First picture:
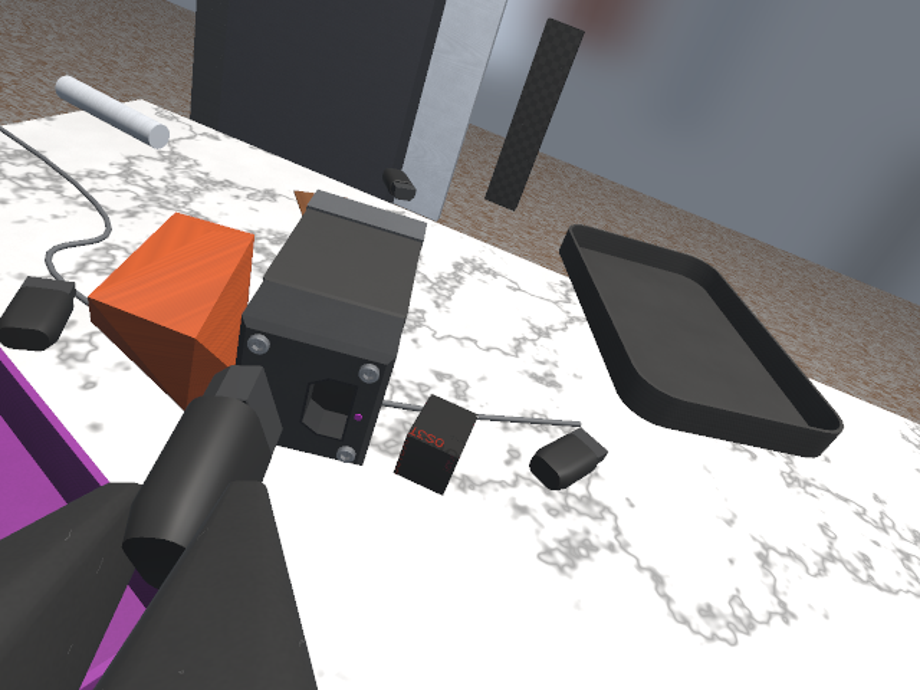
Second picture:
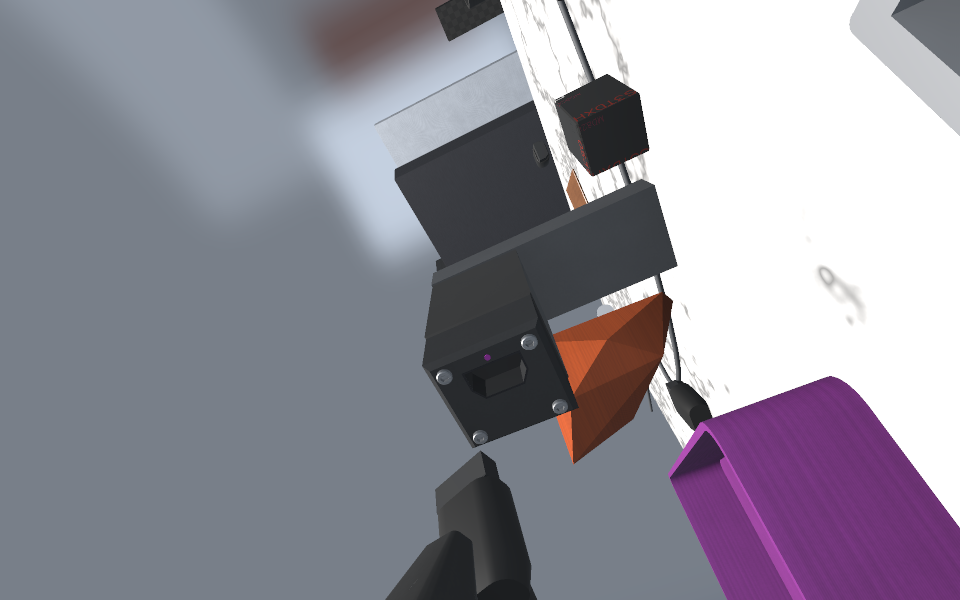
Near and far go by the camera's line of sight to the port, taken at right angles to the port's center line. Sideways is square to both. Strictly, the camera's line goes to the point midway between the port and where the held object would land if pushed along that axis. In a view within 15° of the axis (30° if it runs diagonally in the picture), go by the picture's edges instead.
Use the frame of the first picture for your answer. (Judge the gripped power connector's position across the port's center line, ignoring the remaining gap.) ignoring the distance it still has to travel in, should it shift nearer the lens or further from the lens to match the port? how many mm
further from the lens, 15.4 mm
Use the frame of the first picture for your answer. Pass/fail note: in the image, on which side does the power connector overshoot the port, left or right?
Left
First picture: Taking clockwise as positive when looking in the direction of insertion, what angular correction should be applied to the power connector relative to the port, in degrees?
18.3°
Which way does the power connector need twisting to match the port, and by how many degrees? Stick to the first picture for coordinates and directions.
Clockwise, 18.3°
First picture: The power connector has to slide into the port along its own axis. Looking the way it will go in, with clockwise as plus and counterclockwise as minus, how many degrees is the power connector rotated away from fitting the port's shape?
-18.3°
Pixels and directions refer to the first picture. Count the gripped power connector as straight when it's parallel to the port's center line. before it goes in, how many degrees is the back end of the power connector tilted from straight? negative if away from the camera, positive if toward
-6.8°
